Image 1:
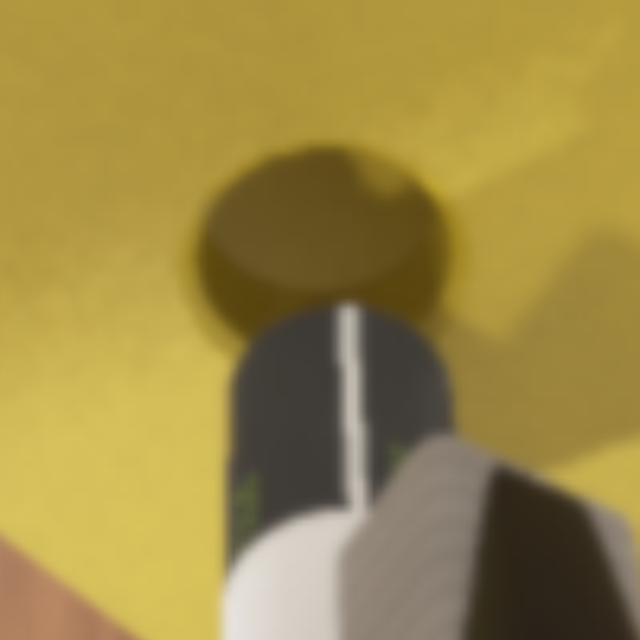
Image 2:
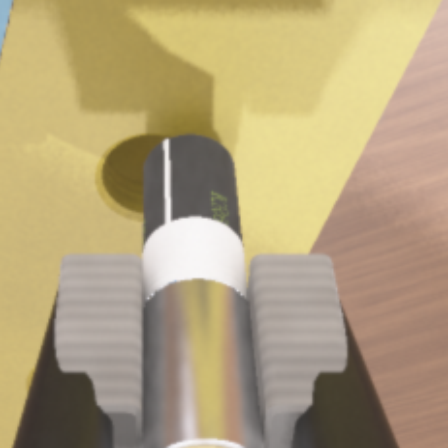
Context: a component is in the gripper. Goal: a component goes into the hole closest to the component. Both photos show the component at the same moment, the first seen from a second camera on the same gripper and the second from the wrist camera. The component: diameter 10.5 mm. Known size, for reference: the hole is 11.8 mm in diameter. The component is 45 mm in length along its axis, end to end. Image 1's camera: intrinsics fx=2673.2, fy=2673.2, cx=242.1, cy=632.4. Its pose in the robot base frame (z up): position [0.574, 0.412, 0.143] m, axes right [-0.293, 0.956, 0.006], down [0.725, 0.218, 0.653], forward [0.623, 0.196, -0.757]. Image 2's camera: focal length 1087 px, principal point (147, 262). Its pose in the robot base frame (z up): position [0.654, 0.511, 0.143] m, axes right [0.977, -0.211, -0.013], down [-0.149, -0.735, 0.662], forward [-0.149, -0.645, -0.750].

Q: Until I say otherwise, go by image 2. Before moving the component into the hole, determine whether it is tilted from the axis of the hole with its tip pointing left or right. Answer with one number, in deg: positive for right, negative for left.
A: -1
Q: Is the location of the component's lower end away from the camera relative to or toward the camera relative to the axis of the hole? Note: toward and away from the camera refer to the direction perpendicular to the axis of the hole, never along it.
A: Toward
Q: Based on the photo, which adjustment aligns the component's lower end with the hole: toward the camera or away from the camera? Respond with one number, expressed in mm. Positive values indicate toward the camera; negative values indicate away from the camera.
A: -3.1
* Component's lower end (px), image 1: (339, 395)
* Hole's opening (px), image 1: (325, 268)
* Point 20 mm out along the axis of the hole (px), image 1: (339, 543)
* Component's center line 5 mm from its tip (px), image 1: (342, 461)
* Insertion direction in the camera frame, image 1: [-0.01, -0.65, 0.76]
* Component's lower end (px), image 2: (189, 170)
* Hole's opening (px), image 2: (151, 179)
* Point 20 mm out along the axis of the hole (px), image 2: (149, 295)
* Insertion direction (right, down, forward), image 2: [0.01, -0.66, 0.75]
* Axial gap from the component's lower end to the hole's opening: 2.4 mm
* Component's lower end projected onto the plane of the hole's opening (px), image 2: (188, 157)
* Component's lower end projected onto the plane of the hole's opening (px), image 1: (337, 365)
